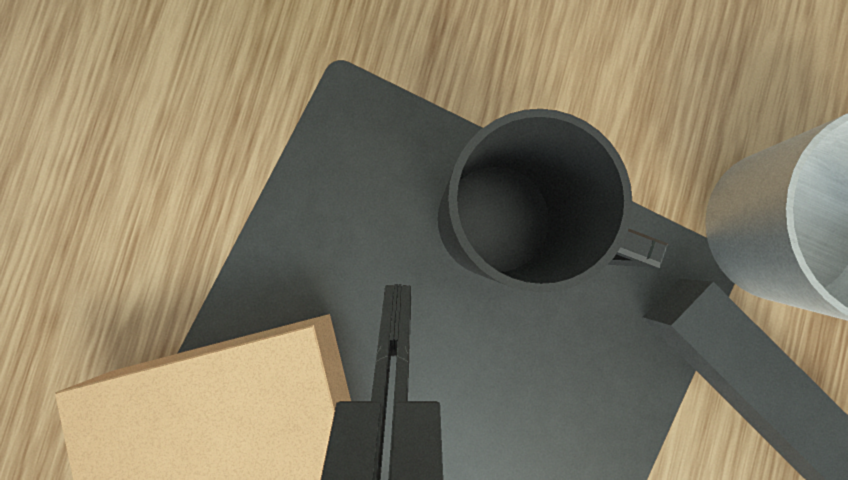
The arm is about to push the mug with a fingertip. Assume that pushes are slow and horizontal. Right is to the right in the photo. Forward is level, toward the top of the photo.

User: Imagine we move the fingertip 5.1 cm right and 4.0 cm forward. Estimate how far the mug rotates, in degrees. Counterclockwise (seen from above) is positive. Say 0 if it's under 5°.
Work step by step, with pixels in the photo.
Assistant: The push goes from (398, 292) to (505, 209).
In the photo, it goes mostly right.
The center of mass is at (519, 217). Projected to the push's height, it's at (535, 211).
The push's line passes above the center of mass.
Pushing right, above the center of mass, turns it clockwise.
Answer: -13
